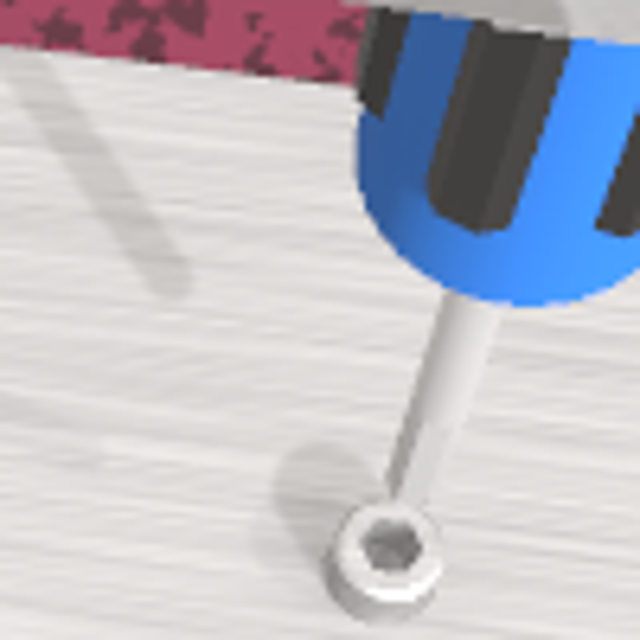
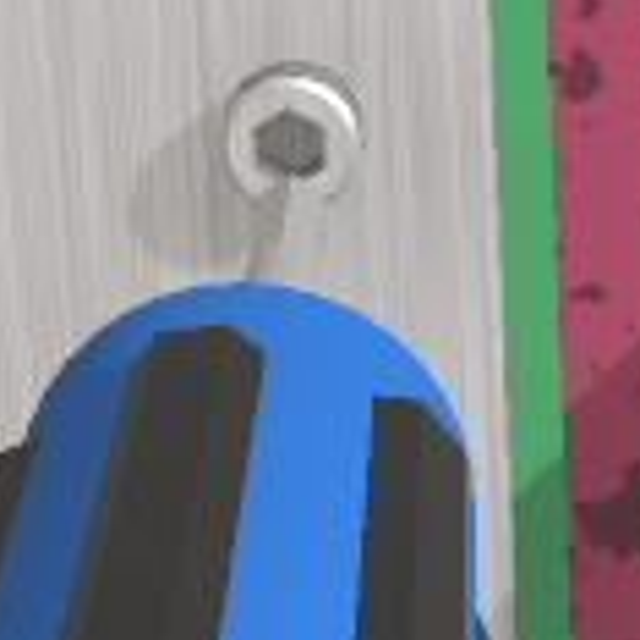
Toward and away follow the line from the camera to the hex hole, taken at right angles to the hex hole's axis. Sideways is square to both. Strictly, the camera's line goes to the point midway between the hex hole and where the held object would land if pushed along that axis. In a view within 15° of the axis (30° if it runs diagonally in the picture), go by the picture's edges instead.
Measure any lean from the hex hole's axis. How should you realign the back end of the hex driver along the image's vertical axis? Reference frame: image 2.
Tilt it up
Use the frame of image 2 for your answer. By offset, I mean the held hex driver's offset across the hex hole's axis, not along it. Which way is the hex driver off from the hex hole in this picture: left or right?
right
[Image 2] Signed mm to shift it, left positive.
1 mm
